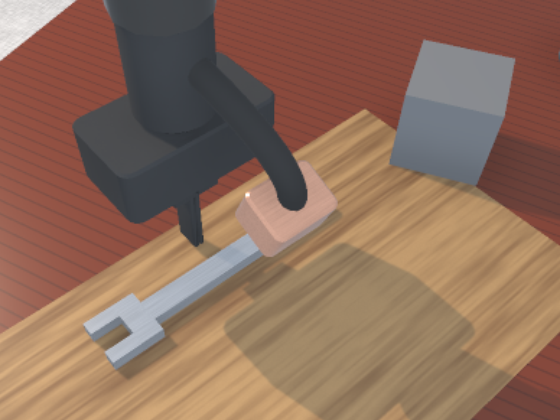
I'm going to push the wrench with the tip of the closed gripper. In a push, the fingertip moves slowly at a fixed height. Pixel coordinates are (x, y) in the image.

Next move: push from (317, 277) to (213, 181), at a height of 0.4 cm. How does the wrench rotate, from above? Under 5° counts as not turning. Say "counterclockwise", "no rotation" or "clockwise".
counterclockwise
